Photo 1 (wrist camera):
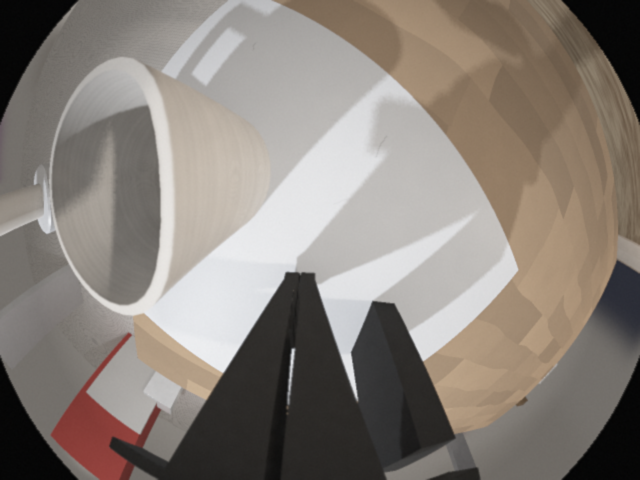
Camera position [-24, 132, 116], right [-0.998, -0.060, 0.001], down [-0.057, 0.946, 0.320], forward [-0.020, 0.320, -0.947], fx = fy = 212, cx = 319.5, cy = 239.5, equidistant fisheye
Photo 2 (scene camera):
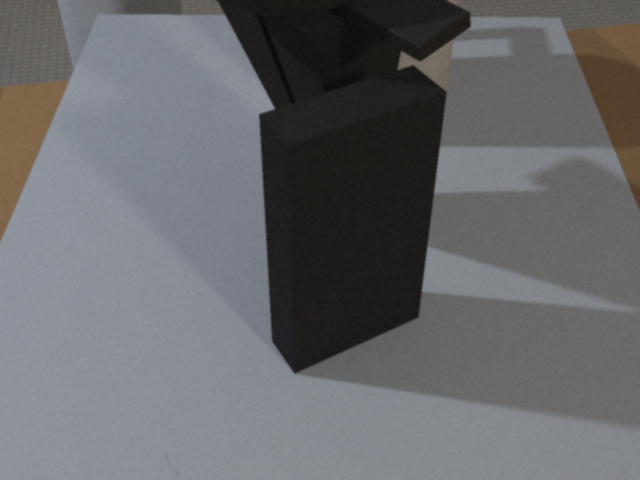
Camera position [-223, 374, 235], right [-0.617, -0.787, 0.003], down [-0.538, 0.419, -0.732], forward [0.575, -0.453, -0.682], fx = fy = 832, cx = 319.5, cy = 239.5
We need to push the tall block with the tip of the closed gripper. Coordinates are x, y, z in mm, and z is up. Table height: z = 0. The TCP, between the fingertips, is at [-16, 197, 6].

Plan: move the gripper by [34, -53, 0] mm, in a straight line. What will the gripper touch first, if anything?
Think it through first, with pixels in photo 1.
Path of the gripper's tip: [300, 282] to [241, 192]
Height above the table: 6 mm to 6 mm
After 33 mm, a finger hits the mug at [141, 312].
Answer: The mug

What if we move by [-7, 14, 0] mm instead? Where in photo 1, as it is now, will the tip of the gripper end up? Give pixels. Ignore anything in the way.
[311, 302]
